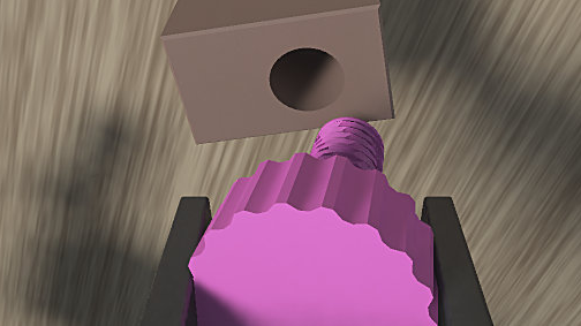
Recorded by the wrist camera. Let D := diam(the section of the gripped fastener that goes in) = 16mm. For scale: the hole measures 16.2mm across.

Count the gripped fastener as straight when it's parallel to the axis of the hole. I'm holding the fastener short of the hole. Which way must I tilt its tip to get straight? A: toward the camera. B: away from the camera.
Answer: A
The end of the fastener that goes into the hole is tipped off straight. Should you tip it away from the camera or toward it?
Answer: toward
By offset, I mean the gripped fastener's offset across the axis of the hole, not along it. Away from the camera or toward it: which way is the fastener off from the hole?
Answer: away
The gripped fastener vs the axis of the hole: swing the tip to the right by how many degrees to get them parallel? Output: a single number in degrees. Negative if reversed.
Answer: -11
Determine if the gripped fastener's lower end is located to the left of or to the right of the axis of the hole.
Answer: Right
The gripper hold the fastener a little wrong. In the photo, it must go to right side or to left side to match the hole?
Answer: Left side
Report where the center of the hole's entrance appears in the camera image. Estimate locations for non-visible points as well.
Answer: (307, 80)
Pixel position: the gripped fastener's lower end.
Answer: (350, 146)
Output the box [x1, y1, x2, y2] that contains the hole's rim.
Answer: [269, 47, 344, 111]
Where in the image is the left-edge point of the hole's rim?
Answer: (269, 81)
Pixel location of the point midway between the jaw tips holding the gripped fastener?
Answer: (316, 230)
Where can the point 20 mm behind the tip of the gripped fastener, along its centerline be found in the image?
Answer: (335, 200)
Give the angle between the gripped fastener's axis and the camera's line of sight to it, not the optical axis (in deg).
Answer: 32 degrees
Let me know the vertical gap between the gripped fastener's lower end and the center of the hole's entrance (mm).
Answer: 1.9 mm
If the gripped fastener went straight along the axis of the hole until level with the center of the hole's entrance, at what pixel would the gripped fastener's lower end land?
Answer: (349, 141)
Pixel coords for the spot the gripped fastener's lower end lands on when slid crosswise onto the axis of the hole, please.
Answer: (306, 85)
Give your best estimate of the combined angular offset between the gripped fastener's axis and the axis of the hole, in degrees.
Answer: 14 degrees
